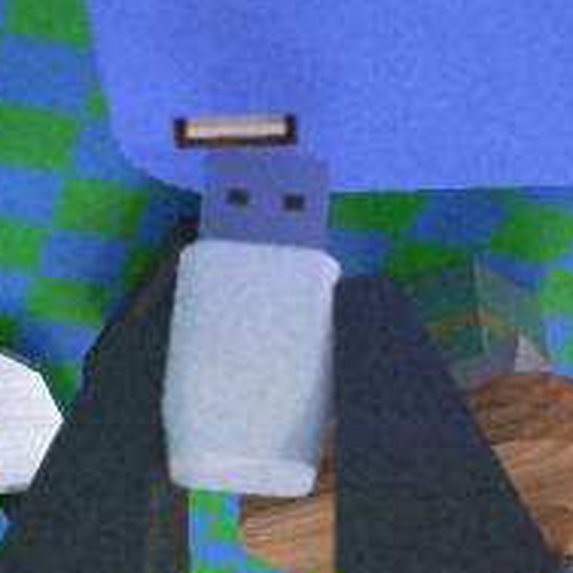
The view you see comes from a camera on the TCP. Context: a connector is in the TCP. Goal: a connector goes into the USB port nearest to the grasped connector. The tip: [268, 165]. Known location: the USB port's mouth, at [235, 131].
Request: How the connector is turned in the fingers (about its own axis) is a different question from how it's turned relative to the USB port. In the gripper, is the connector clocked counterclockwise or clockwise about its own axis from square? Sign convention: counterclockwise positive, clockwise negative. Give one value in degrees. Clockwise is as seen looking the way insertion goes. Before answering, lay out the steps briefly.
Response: Across its tip, its midline runs from [206, 160] to [329, 171]
Square in the fingers, that would run from [210, 174] to [327, 157]
So it's rolled about 22° clockwise
Answer: -22
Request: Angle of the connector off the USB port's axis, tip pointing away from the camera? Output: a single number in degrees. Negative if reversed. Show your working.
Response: If it were straight, the connector would be seen about 51° from end-on
It's seen about 53° from end-on
Its tail end leans 53 - 51 = 2° away from the camera, so its tip points towards the camera
Answer: -2
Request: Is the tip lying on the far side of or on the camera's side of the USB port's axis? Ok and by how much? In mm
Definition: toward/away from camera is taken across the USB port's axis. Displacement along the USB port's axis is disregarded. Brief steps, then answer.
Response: Tip at [268, 165], USB port at [235, 131]
Gap along the axis ≈ 3.2 mm
Pushed straight in, it lands at [267, 140]
Its miss has a component of 8.9 px away from the camera
Scale that way ≈ 6.66 px/mm
Offset = 8.9 / 6.66 = 1.3 mm
Answer: 1.3 mm to the far side
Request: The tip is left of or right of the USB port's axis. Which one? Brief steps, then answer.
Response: Tip at [268, 165], USB port at [235, 131]
Gap along the axis ≈ 3.2 mm
Pushed straight in, it lands at [267, 140]
Its miss has a component of 32.4 px right
Scale that way ≈ 10.17 px/mm
Offset = 32.4 / 10.17 = 3.2 mm
Answer: right
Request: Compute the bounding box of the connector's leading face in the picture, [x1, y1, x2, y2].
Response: [206, 145, 331, 185]
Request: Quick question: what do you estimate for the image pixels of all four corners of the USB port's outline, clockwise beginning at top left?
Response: [171, 117], [297, 113], [298, 145], [175, 149]
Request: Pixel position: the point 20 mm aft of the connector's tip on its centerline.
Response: [253, 343]
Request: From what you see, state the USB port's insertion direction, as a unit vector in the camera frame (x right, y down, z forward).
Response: [-0.01, -0.85, 0.53]
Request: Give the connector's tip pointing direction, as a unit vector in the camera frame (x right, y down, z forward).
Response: [0.07, -0.86, 0.50]
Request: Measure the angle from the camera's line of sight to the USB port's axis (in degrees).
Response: 49
